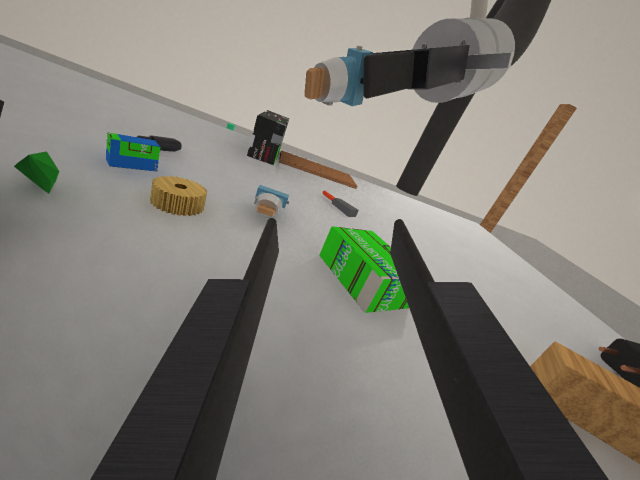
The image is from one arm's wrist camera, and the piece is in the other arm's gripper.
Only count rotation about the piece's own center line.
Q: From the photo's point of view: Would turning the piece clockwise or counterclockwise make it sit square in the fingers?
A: Counterclockwise
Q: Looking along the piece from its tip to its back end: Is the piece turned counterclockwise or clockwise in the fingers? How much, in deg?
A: Clockwise, 15 deg
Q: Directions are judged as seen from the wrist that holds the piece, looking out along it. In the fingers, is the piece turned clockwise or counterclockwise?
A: Counterclockwise
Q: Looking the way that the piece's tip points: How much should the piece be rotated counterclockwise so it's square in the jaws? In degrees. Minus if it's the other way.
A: -15
